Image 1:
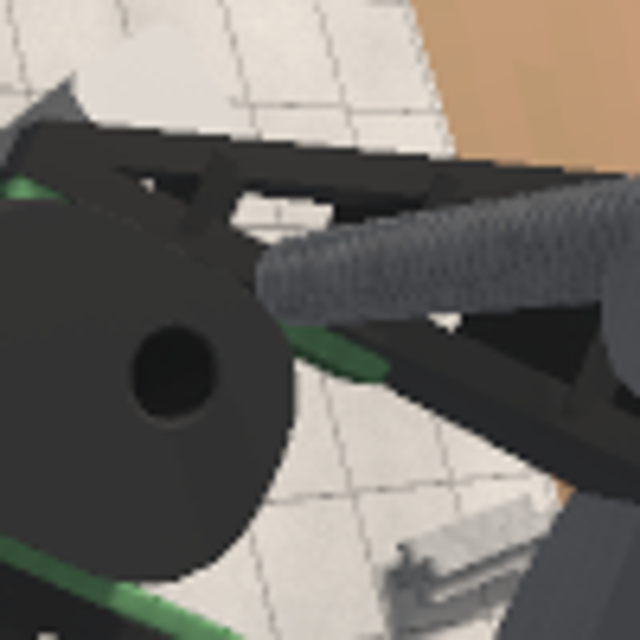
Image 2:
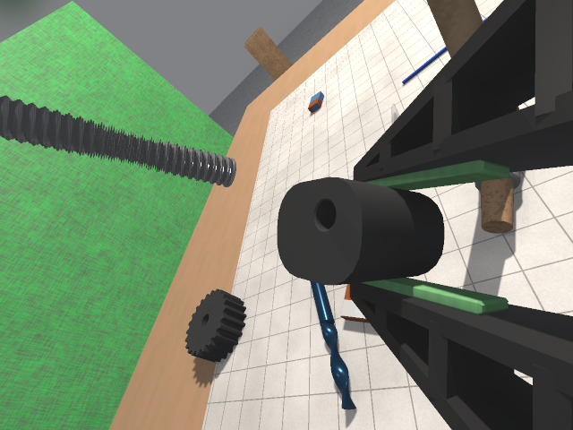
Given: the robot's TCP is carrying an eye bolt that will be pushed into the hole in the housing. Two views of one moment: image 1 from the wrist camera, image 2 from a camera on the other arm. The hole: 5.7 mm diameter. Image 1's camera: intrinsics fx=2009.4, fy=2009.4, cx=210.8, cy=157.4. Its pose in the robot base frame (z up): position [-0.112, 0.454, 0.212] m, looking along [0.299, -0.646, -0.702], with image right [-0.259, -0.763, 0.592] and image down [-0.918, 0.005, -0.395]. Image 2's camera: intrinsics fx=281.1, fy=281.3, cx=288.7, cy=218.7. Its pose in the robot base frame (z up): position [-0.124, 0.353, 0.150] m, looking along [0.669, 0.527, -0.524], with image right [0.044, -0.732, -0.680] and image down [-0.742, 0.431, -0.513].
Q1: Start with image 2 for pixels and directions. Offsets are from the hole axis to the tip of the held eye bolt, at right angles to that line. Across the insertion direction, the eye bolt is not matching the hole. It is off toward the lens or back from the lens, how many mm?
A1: Back from the lens, 4 mm.
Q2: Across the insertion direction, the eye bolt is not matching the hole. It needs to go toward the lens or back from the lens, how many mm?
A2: Toward the lens, 4 mm.
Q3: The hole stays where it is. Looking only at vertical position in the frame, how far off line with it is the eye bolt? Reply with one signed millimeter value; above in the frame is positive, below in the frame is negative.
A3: +5 mm
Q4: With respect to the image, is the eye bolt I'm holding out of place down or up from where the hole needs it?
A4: up
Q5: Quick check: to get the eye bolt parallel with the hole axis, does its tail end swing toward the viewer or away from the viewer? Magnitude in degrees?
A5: 4° toward
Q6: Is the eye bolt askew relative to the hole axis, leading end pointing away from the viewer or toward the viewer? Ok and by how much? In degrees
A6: 4° toward
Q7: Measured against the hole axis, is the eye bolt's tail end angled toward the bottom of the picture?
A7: No
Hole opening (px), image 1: (174, 375)
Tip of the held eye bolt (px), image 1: (294, 280)
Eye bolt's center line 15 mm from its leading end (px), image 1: (436, 262)
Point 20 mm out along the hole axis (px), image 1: (323, 413)
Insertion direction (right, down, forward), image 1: [-0.41, 0.00, 0.91]
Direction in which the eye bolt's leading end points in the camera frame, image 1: [-0.40, 0.11, 0.91]
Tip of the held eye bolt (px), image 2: (231, 173)
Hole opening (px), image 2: (324, 214)
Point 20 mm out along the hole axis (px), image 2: (223, 206)
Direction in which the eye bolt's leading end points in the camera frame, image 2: [0.84, 0.15, 0.52]
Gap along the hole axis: 18 mm
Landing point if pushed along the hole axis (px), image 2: (313, 185)
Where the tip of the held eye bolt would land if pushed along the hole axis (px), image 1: (168, 265)
